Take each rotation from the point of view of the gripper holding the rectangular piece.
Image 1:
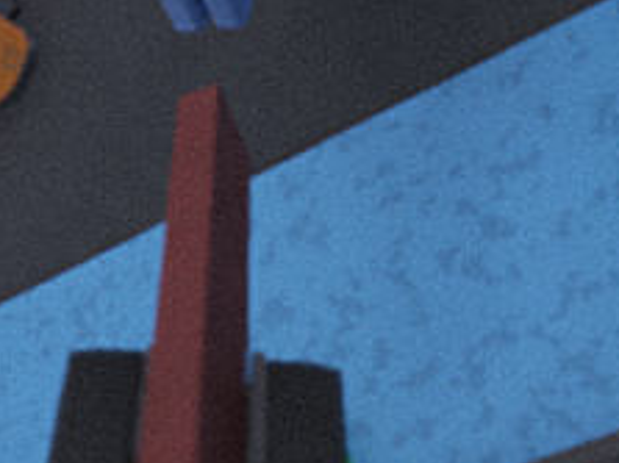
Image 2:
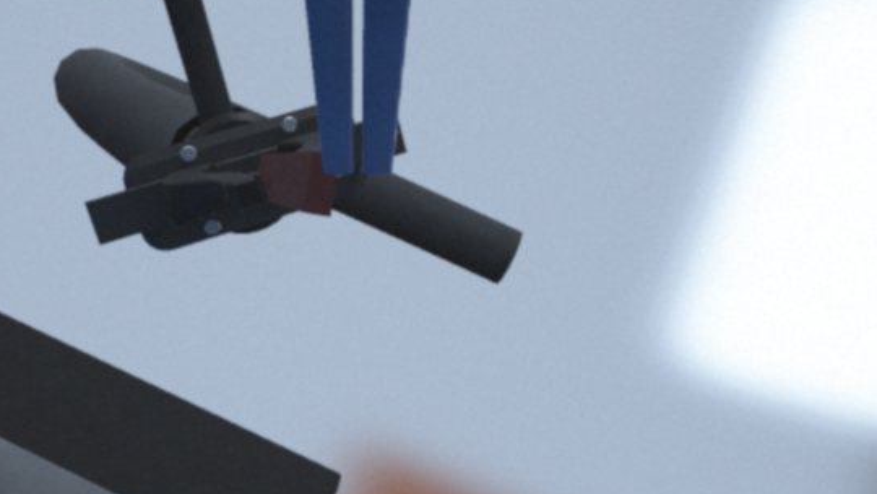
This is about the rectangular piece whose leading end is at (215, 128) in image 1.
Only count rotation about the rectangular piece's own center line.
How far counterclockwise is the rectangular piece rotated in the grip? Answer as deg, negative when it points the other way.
26

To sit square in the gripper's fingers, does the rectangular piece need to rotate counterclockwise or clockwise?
Clockwise

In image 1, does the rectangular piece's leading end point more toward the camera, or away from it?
Away
